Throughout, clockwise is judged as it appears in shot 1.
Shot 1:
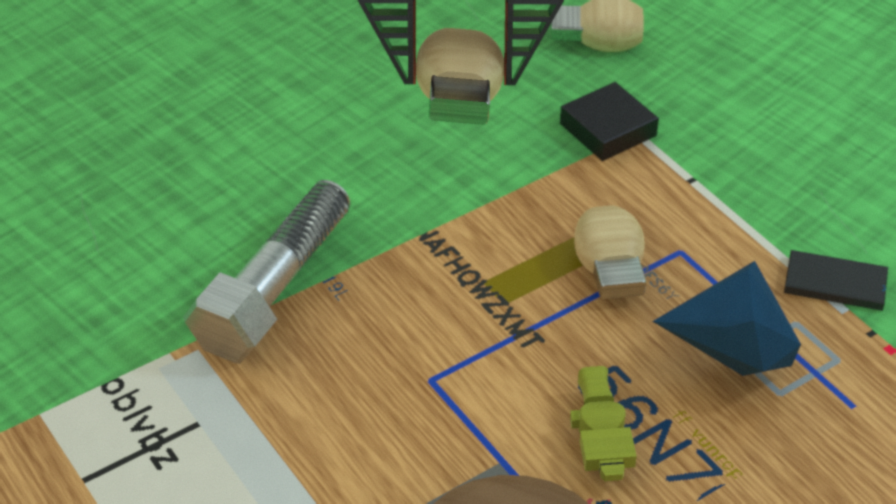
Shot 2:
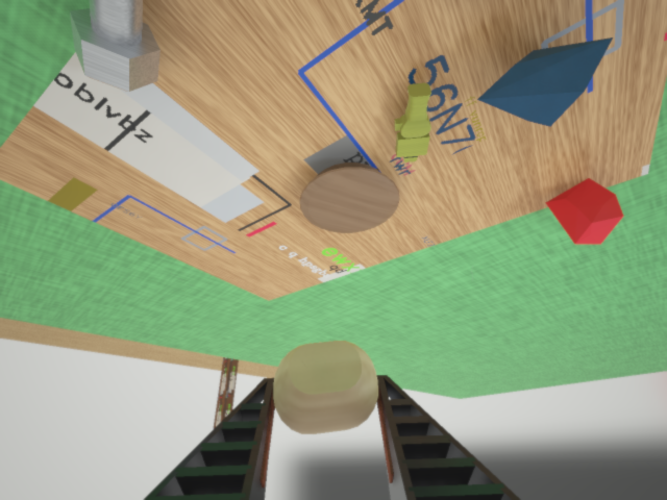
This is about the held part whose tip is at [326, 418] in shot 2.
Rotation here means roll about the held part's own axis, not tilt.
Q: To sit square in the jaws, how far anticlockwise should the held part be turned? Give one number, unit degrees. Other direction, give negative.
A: 5.0
